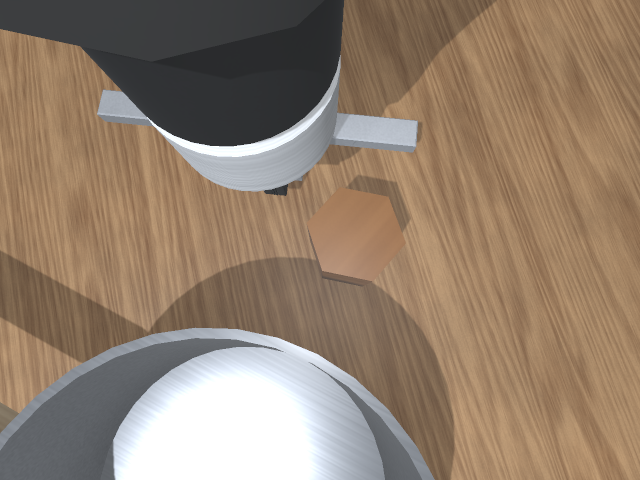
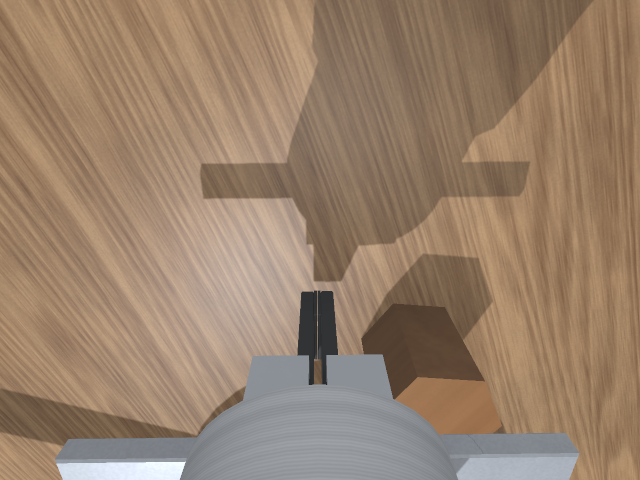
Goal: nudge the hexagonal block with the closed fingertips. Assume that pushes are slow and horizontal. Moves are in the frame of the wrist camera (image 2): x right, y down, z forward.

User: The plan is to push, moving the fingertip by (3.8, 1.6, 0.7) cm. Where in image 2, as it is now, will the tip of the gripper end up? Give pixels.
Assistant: (416, 349)

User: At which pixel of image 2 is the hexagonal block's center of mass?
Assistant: (422, 376)

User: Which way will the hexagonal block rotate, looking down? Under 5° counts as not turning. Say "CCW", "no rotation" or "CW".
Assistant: CW
